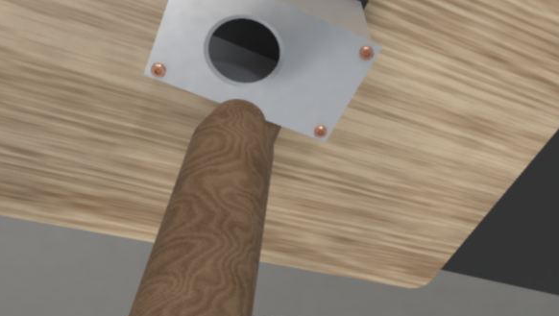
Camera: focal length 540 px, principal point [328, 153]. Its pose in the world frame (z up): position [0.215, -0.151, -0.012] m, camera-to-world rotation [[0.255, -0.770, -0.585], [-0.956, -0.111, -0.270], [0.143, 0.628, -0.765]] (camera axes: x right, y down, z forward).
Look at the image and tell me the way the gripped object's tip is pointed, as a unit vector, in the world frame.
[-0.01, -0.15, -0.99]
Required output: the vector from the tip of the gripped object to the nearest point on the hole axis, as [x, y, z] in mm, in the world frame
[11.7, 2.3, -0.4]
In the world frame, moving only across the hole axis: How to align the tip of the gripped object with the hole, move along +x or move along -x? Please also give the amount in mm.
11.7 mm +x
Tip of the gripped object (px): [239, 121]
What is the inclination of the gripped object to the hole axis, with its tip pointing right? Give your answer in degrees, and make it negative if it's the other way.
+3.3
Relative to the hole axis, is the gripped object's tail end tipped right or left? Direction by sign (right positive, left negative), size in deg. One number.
-3.3
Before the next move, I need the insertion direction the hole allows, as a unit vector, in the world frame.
[-0.02, -0.09, -1.00]
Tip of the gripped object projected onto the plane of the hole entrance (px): [245, 76]
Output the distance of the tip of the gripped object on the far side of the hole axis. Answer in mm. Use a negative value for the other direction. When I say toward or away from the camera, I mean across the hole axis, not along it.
+11.8
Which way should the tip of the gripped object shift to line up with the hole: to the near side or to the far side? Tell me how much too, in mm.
11.8 mm to the near side
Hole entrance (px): [244, 52]
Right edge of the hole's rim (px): [279, 58]
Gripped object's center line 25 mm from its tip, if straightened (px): [234, 158]
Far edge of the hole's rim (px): [240, 83]
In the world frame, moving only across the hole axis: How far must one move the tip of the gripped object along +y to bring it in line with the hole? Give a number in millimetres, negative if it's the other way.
+2.3
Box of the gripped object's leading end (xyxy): [212, 98, 265, 143]
